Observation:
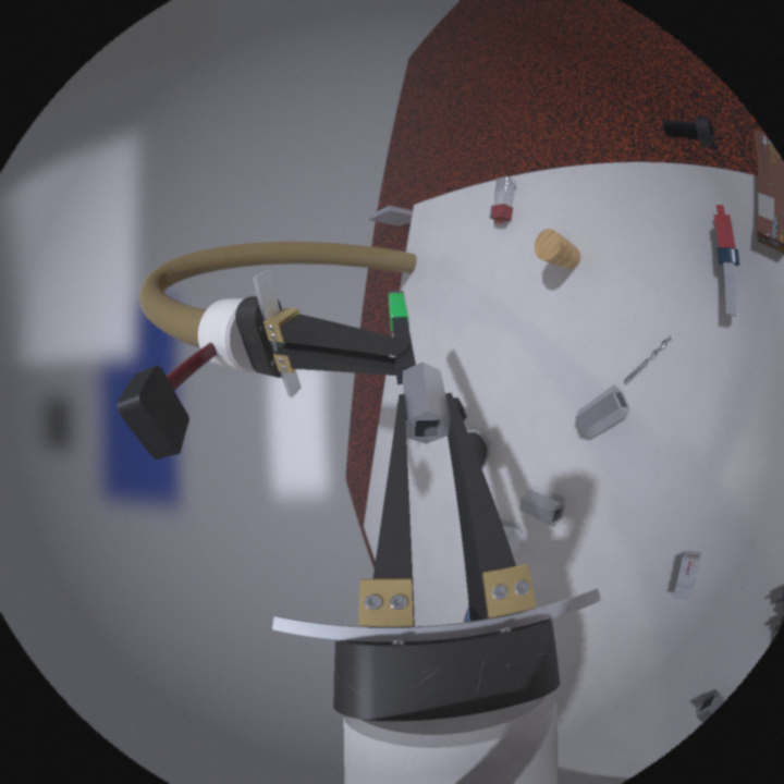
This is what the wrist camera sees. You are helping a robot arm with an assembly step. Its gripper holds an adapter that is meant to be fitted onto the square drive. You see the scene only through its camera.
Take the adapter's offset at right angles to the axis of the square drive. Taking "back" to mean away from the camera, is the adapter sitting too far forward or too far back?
too far back
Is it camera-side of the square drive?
No.
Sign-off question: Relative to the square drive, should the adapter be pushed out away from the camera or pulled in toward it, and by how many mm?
In toward the camera, 3 mm
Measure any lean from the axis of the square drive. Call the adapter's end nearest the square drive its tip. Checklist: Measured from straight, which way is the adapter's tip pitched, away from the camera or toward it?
The tip is pitched 2° toward the camera.
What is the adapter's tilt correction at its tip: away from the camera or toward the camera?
The tip needs 2° away from the camera.
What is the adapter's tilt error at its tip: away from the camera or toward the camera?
The tip is off by 2° toward the camera.
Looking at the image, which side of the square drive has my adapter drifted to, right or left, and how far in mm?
Right, 9 mm
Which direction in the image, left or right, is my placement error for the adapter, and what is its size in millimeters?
Right, 9 mm
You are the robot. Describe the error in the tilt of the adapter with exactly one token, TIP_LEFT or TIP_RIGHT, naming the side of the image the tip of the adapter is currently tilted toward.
TIP_RIGHT
